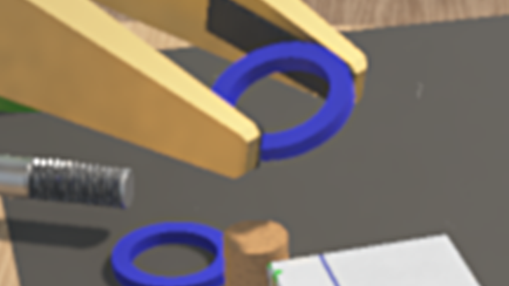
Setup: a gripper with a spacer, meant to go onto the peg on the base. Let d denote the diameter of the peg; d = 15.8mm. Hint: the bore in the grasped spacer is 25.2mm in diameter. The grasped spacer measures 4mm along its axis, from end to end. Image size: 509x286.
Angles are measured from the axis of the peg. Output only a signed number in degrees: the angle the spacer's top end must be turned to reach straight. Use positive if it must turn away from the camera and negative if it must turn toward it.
15
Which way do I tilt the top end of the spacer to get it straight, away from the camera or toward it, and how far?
Away from the camera, 15 degrees
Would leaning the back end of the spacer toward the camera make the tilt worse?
Yes
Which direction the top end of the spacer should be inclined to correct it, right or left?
It should be inclined to the right.
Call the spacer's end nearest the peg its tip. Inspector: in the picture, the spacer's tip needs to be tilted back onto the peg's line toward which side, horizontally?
Left
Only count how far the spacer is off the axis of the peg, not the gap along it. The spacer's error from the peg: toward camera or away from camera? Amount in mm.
Away from camera, 3.9 mm.
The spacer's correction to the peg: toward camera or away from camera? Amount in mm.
Toward camera, 3.9 mm.
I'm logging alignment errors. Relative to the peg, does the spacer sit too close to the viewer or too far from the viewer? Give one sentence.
It sits too far from the viewer.
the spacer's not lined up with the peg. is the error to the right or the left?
to the right
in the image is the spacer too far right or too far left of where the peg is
too far right
